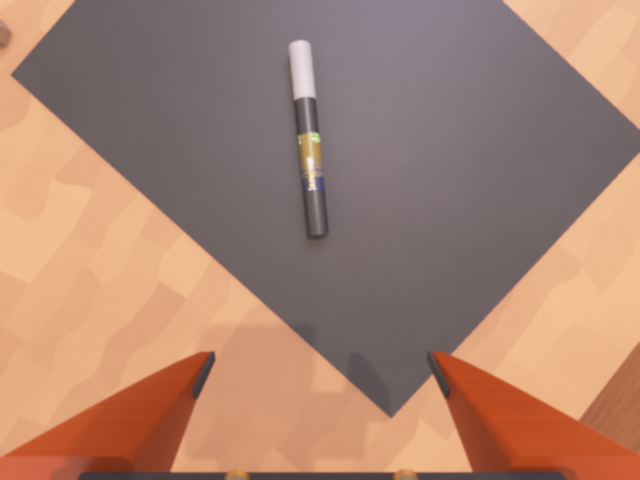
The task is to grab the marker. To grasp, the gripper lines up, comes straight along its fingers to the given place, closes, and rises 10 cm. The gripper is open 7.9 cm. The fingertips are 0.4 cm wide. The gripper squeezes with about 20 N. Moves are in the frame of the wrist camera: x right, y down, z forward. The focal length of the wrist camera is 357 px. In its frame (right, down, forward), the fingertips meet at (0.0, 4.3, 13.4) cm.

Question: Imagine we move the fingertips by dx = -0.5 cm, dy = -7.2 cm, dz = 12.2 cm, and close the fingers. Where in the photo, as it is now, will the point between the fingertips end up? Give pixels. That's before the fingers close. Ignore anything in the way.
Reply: (313, 199)

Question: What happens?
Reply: The fingers miss it, and close on air.
